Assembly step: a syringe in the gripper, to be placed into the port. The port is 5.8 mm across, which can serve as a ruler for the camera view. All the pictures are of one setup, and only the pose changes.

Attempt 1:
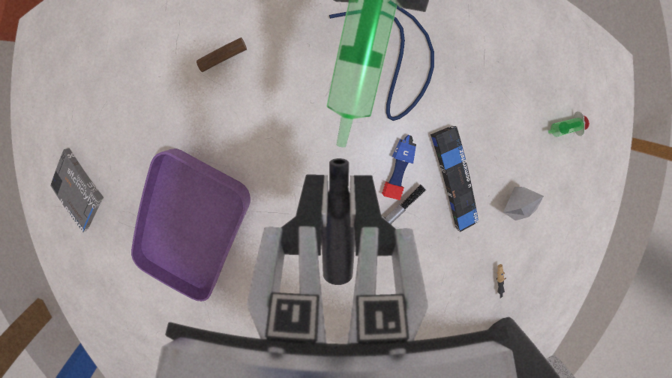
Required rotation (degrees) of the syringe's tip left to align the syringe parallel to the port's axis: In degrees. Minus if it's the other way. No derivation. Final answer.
-11
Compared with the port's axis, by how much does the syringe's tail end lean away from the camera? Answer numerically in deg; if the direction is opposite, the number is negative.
4
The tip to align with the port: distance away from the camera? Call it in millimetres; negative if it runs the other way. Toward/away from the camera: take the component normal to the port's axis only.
7

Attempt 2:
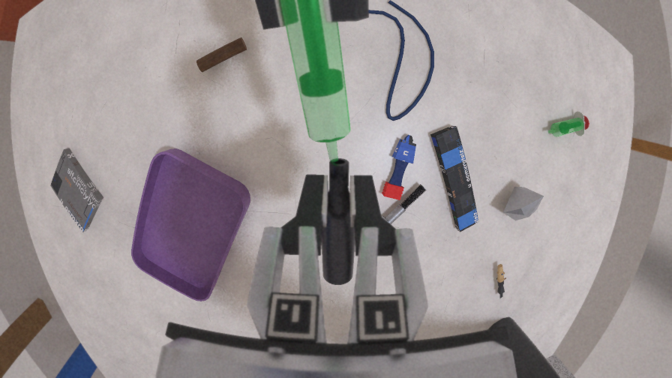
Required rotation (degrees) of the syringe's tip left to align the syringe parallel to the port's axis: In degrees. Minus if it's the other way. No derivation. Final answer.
7
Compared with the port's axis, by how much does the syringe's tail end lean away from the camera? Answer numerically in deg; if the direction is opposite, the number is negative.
-14
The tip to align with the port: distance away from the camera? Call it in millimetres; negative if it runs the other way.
-2

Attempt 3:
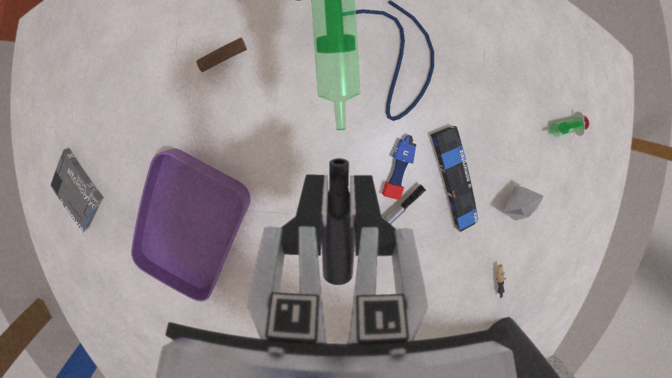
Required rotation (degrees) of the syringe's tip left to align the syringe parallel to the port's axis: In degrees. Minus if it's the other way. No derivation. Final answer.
4
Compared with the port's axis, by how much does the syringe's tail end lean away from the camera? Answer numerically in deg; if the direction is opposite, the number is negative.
7
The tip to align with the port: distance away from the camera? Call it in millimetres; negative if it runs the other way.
-1

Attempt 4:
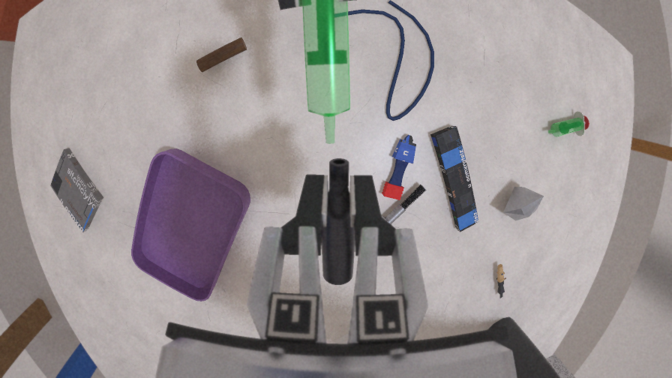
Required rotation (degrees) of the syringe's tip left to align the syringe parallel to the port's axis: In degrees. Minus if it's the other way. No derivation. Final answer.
2
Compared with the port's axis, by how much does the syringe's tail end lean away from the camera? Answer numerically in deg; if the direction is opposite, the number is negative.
2
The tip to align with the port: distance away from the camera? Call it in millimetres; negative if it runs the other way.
-2

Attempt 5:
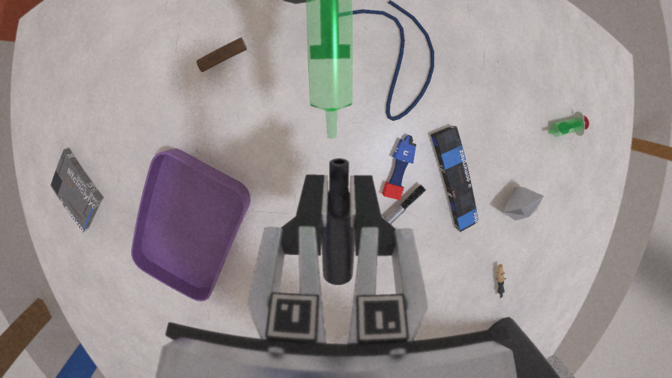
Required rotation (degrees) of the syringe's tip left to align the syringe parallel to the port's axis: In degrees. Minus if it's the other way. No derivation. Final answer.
1
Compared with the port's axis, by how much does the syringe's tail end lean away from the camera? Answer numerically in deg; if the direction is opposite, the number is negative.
0
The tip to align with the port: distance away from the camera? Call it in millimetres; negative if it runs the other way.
-2

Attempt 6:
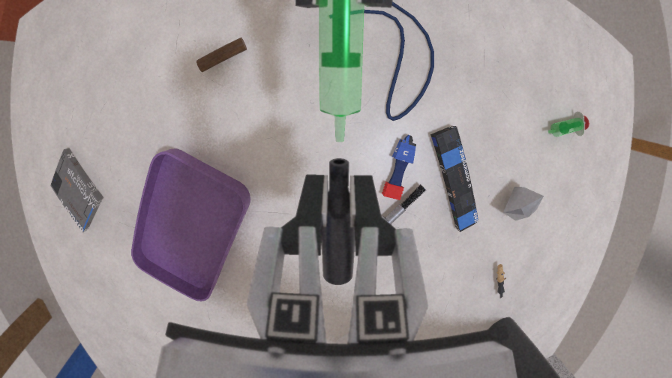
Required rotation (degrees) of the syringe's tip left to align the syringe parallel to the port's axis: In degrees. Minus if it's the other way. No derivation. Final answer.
0
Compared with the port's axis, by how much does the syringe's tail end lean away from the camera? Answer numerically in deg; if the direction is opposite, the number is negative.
-3
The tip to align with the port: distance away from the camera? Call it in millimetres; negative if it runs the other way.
-7

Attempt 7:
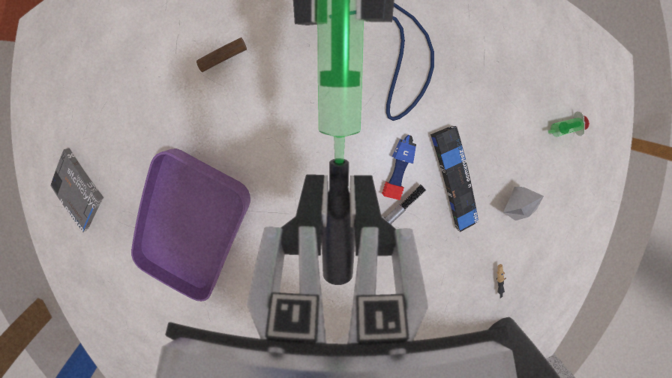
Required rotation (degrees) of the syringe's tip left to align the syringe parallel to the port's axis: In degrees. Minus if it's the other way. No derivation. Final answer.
0
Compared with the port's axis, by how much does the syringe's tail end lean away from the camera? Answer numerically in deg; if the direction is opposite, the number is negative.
0
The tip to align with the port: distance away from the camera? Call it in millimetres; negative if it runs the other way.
0

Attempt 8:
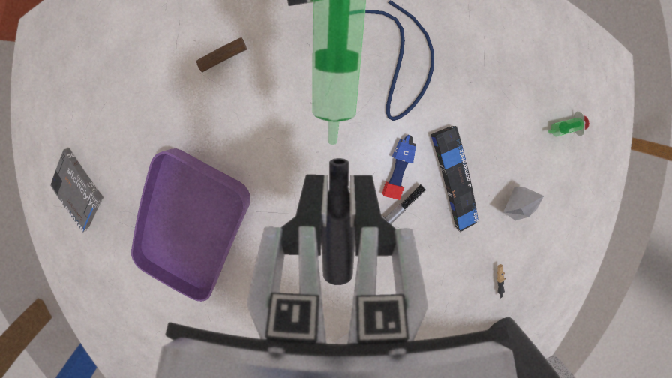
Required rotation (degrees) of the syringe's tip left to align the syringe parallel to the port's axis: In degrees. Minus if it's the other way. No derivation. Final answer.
-2
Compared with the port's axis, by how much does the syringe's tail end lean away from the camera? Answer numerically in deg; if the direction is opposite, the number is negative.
-13
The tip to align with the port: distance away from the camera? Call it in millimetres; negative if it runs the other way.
-1
